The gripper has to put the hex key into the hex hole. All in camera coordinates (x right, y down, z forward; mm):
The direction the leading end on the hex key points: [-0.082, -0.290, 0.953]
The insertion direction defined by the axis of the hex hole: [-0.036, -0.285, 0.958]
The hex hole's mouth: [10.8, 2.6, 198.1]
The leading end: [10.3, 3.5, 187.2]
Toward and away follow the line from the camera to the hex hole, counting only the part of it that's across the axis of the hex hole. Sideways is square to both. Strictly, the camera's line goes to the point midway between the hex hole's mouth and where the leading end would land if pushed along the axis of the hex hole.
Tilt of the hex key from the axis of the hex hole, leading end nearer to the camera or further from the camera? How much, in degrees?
nearer, 1°

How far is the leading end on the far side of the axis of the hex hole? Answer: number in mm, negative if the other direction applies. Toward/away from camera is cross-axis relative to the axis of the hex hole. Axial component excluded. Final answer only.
-2.4

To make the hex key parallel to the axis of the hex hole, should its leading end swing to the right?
yes
